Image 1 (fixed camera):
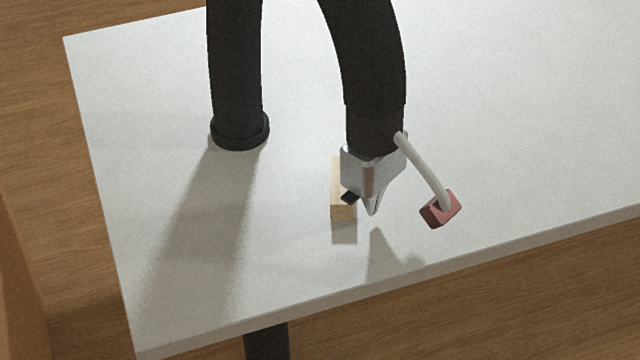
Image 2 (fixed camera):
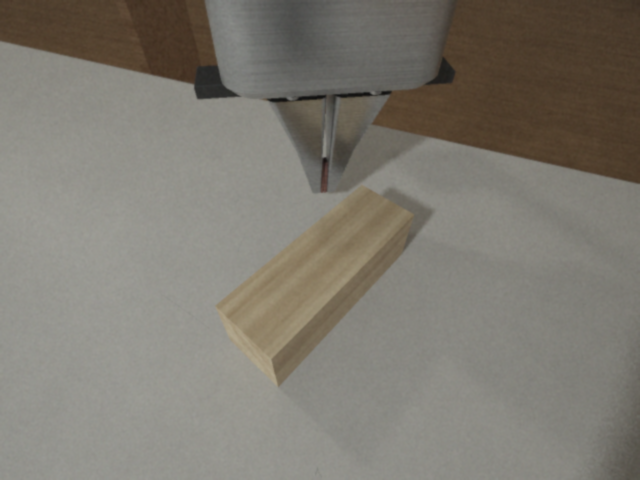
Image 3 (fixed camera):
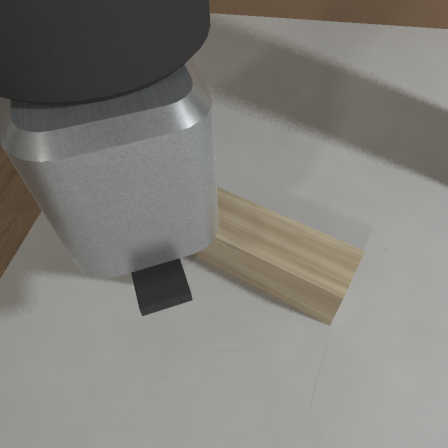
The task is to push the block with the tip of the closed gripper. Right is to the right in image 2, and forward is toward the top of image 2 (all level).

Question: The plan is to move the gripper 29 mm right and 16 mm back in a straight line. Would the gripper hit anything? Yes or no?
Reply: Yes
